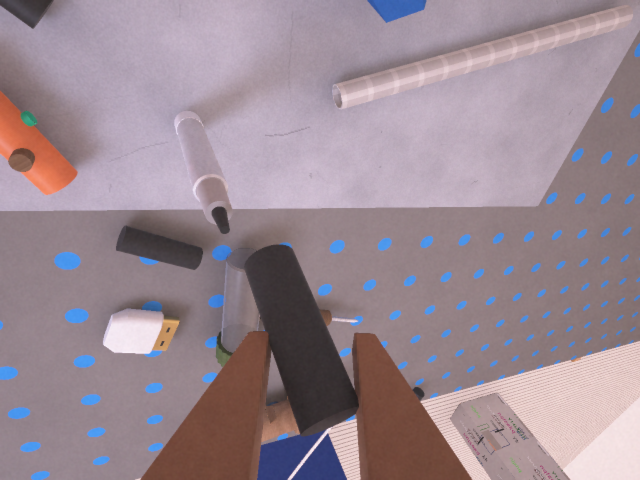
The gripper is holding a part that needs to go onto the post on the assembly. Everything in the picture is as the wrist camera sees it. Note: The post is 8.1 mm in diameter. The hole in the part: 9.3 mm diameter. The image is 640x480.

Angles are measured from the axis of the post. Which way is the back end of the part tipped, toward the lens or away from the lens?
Away from the lens
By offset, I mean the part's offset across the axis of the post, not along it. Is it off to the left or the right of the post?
right
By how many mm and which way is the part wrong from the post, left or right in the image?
7 mm right
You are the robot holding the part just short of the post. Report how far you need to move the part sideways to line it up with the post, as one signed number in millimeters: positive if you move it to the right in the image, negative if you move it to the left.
-7 mm
